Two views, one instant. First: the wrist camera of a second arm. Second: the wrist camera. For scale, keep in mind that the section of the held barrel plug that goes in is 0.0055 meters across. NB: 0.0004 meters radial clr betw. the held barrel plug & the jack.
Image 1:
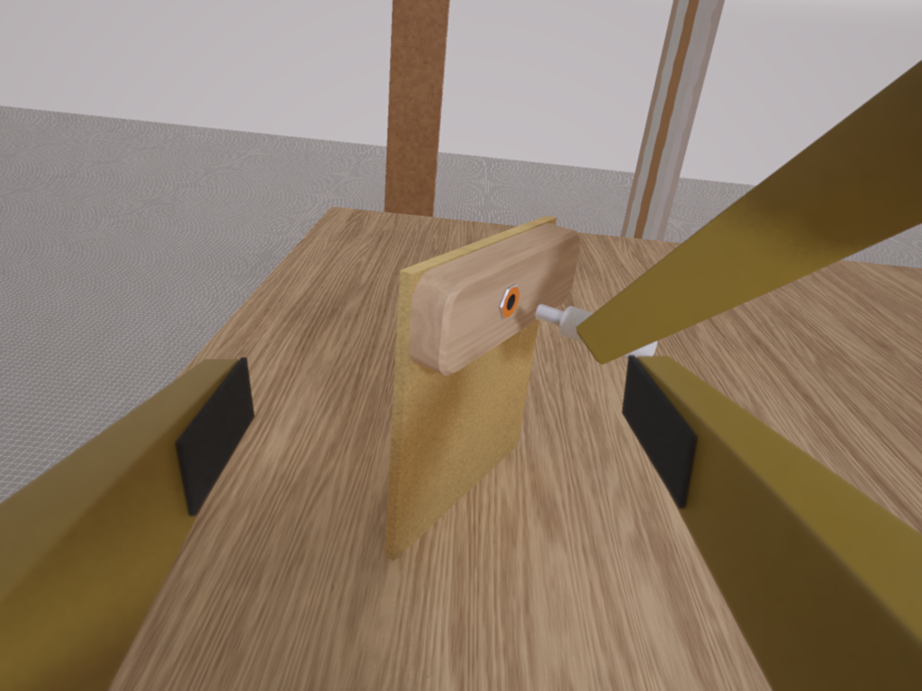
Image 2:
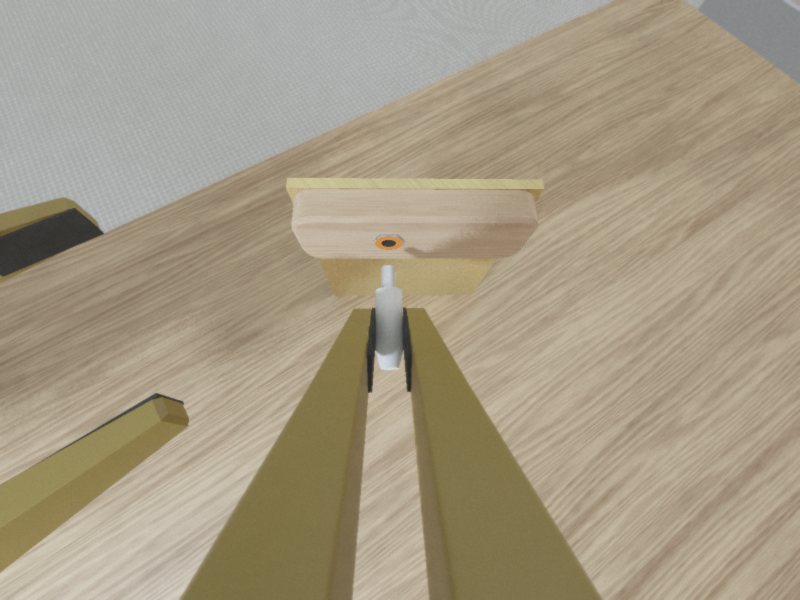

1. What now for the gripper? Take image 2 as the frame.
It's lined up and straight, so guide it straight in.
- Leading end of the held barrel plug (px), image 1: (537, 310)
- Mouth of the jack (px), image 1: (510, 302)
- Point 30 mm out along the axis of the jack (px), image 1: (589, 329)
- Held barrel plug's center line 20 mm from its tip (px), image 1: (590, 329)
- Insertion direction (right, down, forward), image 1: [-0.82, -0.33, 0.47]
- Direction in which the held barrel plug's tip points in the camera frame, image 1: [-0.83, -0.32, 0.46]
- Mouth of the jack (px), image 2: (388, 243)
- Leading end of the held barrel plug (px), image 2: (388, 266)
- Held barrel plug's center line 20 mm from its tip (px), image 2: (389, 313)
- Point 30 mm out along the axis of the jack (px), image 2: (389, 312)
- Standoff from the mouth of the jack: 10.6 mm
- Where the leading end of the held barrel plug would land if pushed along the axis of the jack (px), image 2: (388, 243)
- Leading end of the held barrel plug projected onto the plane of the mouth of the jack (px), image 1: (510, 301)
